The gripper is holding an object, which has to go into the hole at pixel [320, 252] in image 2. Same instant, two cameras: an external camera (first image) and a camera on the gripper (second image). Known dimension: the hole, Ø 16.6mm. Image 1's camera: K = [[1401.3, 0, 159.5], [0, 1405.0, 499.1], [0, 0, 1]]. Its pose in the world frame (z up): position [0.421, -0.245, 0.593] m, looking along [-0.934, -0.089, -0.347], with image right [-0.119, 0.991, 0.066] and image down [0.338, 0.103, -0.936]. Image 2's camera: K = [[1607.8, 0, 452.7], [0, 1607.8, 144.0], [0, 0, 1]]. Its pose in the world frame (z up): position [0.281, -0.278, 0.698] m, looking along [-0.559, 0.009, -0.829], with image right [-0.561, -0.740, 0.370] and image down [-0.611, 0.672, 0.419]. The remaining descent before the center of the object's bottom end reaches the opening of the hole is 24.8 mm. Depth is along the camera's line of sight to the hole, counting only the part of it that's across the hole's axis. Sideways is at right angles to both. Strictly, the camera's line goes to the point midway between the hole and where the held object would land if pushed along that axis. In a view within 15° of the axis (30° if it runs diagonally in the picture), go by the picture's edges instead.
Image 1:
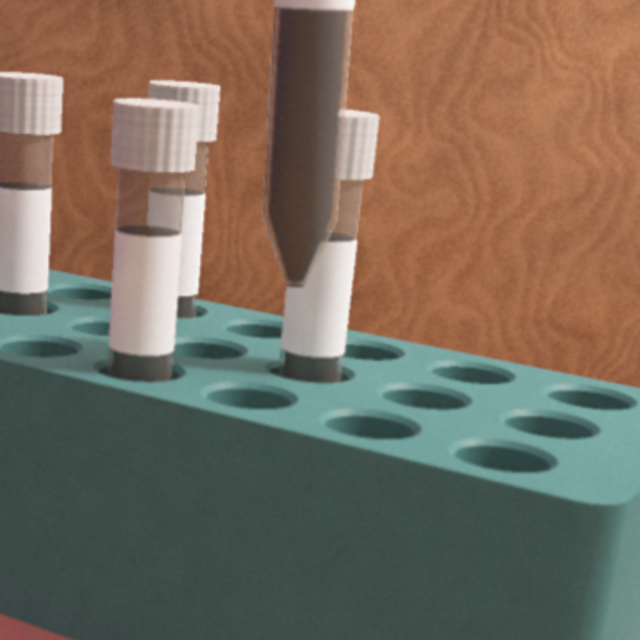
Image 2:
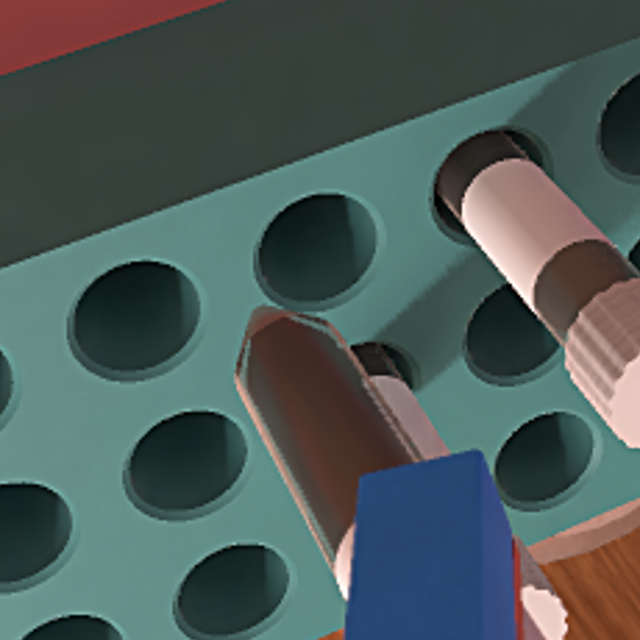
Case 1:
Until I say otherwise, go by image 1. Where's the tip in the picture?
[295, 285]
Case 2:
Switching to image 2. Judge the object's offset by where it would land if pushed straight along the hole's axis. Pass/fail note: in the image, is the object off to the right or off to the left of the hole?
Off to the left
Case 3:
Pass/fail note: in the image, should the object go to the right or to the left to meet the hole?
To the right
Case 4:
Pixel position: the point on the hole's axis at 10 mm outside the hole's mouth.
[344, 289]
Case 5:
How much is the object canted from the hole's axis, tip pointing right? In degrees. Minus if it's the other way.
-1
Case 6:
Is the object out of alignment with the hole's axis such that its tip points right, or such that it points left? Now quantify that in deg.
Left, 1 degree
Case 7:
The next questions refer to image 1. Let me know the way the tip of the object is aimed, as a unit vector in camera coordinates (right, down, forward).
[-0.03, 0.93, 0.37]
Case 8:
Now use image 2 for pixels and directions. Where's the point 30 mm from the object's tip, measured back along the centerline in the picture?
[346, 458]
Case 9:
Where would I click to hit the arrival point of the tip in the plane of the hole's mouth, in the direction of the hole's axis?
[209, 219]
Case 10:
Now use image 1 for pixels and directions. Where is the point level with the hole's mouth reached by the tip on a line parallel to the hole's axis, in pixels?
[281, 421]
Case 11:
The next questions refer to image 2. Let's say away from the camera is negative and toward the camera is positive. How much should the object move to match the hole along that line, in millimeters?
-13.2 mm
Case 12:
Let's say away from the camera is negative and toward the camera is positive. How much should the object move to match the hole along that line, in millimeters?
-13.2 mm
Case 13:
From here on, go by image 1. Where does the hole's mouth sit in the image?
[249, 395]
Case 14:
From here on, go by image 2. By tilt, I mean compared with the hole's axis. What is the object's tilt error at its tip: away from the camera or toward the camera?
The tip is off by 2° away from the camera.
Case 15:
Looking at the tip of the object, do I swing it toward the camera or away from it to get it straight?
Toward
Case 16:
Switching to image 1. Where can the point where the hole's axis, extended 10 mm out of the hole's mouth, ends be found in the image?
[254, 344]
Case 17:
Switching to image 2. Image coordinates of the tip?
[262, 317]
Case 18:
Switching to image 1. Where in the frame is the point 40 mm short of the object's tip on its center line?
[311, 44]
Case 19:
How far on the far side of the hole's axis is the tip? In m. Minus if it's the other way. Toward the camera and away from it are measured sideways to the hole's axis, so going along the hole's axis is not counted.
-0.0154
